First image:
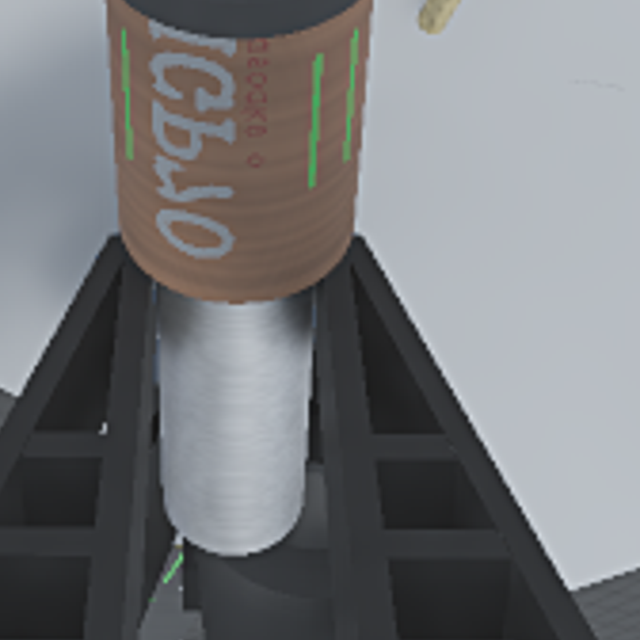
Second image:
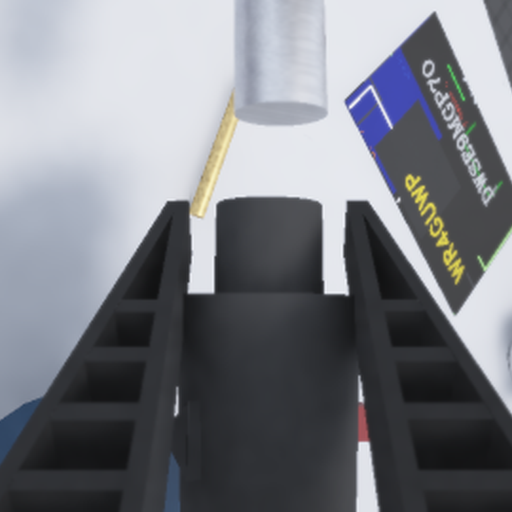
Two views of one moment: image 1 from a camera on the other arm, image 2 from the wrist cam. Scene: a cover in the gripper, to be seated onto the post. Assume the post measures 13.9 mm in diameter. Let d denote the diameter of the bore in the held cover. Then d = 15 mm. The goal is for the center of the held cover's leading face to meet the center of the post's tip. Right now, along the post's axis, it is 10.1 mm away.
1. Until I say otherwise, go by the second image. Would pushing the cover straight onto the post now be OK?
No. Move the cover 2.0 mm right and 20.0 mm toward the camera. Then guide it straight on.

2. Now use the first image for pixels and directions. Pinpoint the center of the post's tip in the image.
[233, 490]

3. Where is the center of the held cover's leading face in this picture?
[318, 405]

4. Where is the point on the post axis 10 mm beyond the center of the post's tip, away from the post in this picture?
[232, 546]

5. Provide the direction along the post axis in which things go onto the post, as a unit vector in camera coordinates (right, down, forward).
[0.00, -0.78, -0.63]

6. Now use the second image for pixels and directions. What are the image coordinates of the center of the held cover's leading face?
[269, 203]

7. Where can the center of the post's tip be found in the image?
[280, 114]

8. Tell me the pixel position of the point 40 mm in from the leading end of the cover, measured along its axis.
[268, 464]

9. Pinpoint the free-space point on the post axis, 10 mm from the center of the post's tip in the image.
[281, 181]

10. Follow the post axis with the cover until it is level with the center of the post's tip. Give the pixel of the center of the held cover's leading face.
[268, 145]

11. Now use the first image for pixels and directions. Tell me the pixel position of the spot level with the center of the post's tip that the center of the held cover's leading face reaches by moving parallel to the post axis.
[322, 348]
